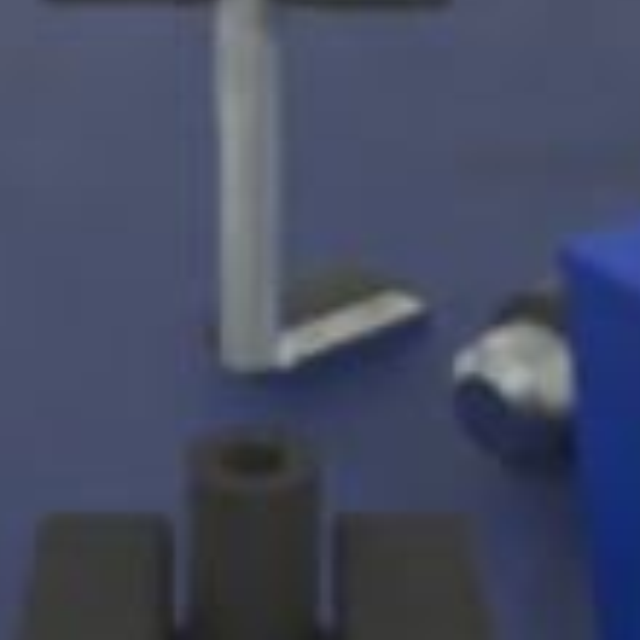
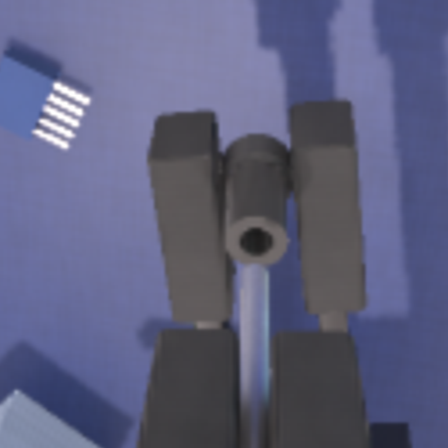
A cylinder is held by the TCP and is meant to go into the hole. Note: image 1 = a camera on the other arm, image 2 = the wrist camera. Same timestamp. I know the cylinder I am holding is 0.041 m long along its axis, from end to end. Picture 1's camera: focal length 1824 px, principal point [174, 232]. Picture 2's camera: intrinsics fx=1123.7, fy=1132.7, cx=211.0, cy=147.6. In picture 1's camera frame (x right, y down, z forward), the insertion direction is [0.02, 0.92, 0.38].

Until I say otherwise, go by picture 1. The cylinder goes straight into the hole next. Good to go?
Yes. It's lined up and straight, so slide it straight in.
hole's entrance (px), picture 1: [252, 457]
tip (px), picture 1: [249, 361]
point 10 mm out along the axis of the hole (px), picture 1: [252, 336]
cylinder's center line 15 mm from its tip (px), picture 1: [250, 168]
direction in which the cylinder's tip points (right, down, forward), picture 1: [0.01, 0.92, 0.38]
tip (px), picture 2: [254, 273]
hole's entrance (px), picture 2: [256, 242]
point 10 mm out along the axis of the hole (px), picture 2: [255, 281]
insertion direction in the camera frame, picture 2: [0.04, -0.53, 0.85]
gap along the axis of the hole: 8.0 mm
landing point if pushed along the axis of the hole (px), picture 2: [255, 242]
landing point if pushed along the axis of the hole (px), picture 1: [249, 457]
